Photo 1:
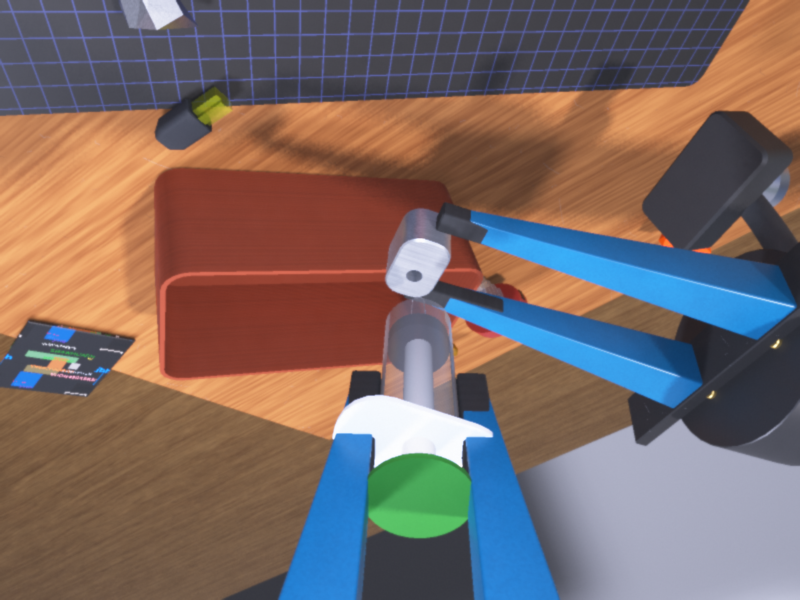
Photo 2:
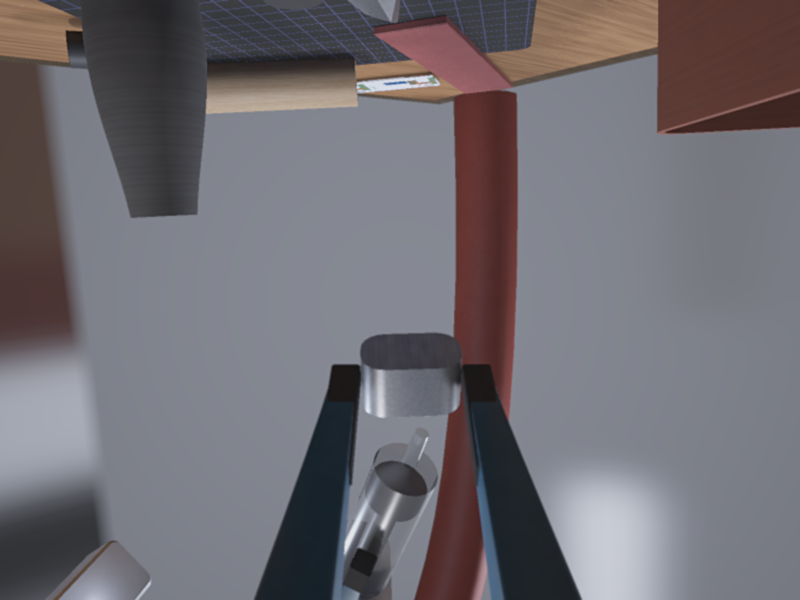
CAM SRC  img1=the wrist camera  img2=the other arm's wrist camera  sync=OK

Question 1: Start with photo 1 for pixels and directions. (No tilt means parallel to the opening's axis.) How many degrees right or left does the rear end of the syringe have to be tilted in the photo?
2° left.
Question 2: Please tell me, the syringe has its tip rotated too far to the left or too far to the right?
Too far to the left.
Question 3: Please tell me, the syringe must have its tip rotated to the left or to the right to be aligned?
To the right.
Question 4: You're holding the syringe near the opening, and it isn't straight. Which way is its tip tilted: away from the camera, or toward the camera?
away
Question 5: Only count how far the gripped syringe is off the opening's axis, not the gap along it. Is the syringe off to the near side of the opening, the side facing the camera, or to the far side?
far
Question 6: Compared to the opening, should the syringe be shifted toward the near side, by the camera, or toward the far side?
Toward the near side, 1 mm.
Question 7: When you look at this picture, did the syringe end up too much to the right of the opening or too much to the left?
right
